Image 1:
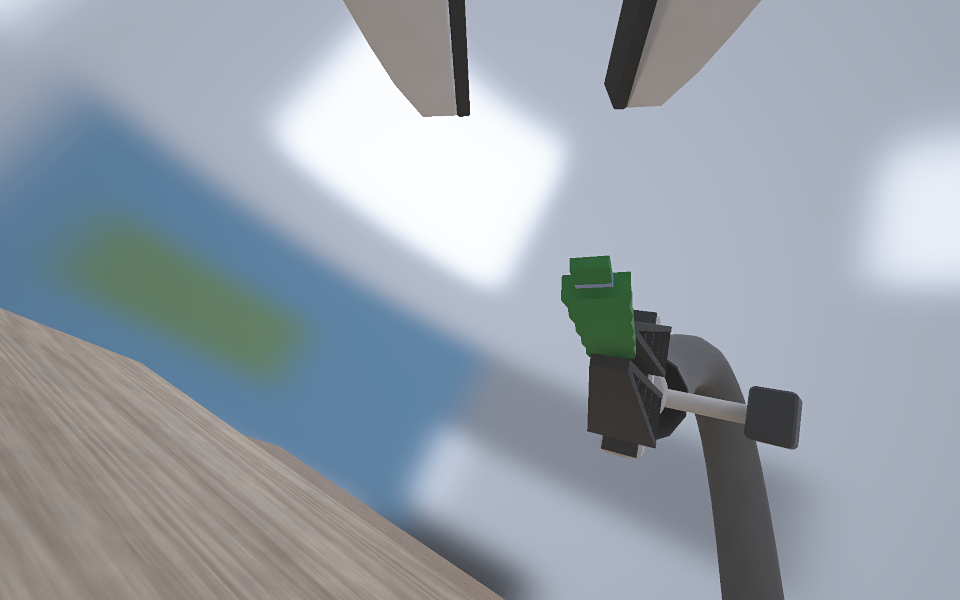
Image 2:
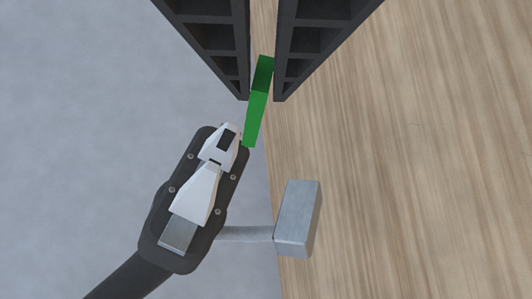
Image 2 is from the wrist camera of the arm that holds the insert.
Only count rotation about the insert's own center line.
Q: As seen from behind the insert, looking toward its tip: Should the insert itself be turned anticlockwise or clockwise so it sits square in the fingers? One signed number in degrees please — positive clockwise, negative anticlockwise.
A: -10
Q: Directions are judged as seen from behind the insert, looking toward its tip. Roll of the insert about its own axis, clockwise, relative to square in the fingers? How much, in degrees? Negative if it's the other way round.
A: 10
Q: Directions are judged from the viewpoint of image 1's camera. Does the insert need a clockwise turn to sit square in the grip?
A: yes
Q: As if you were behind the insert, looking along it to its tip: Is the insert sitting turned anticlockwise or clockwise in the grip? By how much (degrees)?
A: 10 degrees clockwise
